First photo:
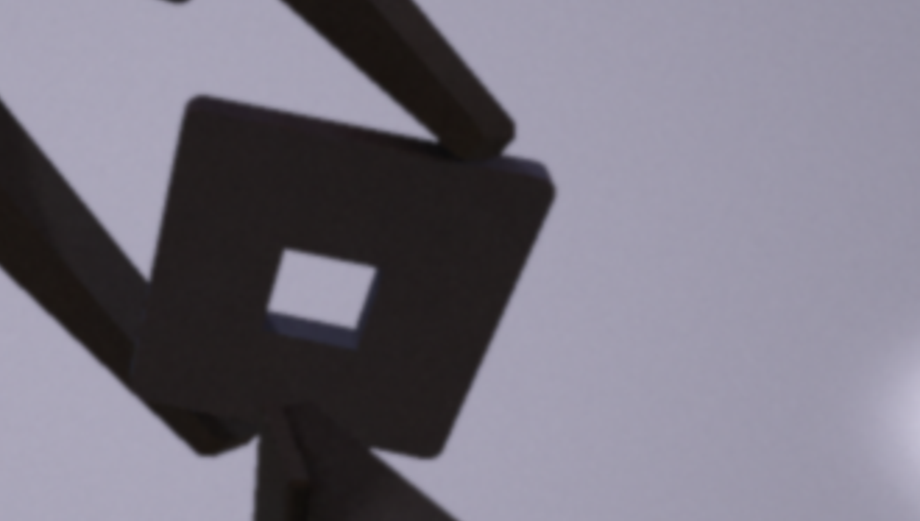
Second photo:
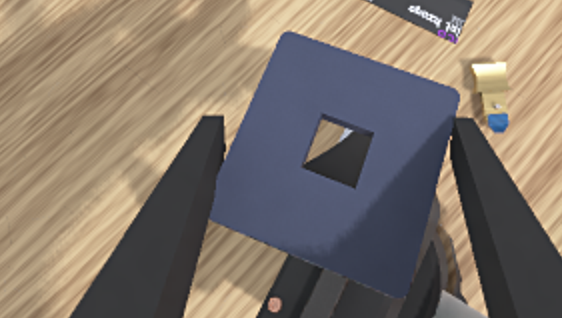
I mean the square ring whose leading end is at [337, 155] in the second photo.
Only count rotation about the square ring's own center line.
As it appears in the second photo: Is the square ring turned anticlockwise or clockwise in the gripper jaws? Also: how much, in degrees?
19.8° clockwise
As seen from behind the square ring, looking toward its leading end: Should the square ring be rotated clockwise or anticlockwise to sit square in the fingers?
anticlockwise
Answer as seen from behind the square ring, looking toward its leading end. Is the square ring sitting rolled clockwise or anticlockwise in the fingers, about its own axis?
clockwise
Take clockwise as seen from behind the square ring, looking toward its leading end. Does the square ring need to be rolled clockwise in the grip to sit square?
no
